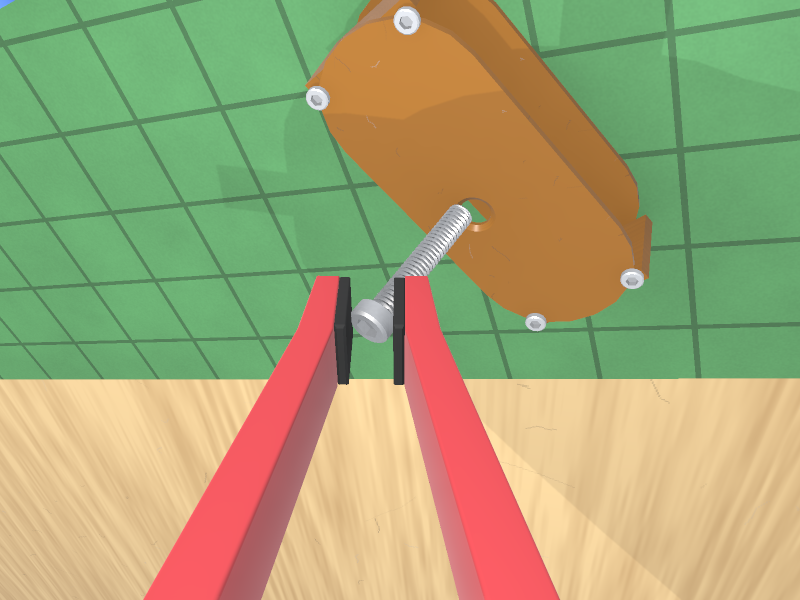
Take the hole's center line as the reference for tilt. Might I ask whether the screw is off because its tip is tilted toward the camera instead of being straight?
Yes

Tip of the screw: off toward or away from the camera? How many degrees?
Toward, 12°

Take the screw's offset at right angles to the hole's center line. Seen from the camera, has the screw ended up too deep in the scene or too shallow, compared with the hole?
Too shallow

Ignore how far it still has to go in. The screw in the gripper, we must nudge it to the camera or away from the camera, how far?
Away from the camera, 1.2 mm.

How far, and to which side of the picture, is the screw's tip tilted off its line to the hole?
16° to the right

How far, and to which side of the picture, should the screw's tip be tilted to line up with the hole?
16° to the left

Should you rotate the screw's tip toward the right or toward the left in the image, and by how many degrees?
Toward the left, 16°

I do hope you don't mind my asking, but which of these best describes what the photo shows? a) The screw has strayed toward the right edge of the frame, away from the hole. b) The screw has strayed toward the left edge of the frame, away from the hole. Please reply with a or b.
b
